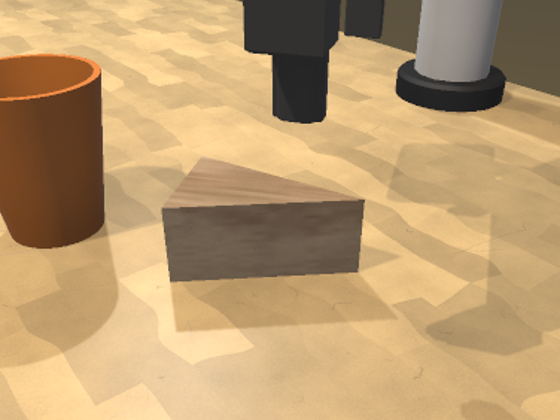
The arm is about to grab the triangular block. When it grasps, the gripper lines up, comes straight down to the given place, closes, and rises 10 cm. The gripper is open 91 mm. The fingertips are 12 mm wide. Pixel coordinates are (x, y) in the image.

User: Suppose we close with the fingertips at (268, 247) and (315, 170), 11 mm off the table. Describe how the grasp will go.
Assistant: A finger hits the triangular block on the way in.
